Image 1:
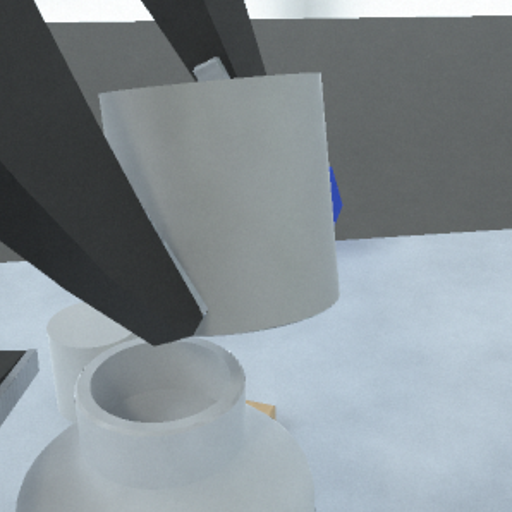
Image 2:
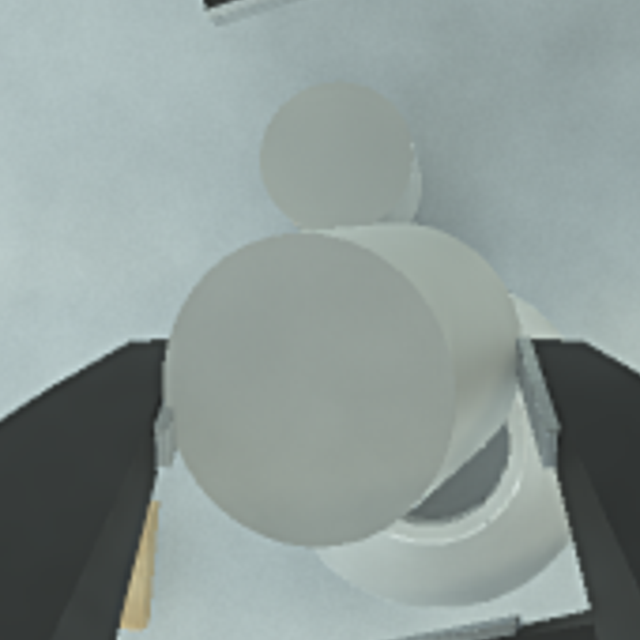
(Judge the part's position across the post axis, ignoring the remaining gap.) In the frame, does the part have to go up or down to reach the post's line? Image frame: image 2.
It has to go down in the frame.
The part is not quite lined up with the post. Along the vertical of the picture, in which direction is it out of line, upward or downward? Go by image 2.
Upward
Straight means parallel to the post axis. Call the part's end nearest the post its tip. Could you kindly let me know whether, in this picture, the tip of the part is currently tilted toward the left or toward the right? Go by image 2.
The tip is tilted toward the right.
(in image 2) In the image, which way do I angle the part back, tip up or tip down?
Tip down
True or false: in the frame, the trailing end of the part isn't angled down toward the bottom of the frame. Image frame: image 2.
False
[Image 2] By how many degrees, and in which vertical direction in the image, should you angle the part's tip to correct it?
10° down
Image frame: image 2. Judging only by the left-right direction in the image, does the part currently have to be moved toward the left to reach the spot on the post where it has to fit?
No
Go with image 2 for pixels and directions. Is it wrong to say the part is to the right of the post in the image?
Yes
